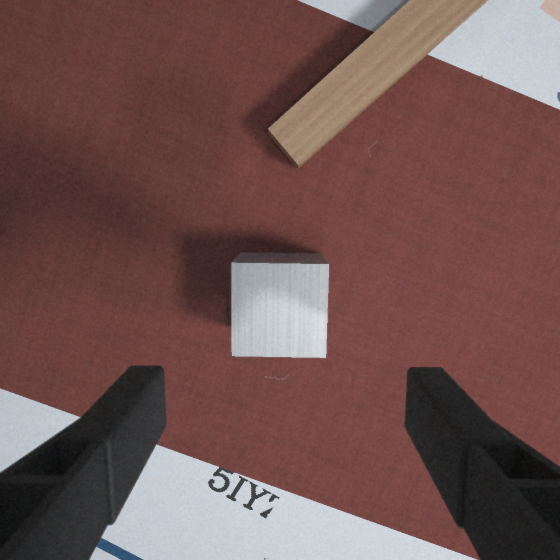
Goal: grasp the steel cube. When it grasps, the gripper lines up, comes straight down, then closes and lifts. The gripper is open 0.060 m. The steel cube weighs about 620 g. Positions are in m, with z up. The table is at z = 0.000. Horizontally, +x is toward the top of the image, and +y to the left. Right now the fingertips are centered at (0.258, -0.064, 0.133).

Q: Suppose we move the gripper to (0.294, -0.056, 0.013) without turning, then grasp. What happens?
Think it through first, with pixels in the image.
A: Open fingertips: (211, 228) and (330, 228)
Their height above the table: 0.013 m
Way in: clear.
Between the pads: nothing. They close 0.007 m to the side of it.
Answer: The fingers miss it, and close on air.

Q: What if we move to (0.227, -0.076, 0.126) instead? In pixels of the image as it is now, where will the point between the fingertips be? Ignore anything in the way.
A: (329, 493)

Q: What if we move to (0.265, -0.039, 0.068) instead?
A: (220, 310)

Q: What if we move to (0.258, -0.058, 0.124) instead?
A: (263, 382)

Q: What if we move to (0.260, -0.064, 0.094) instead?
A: (285, 343)
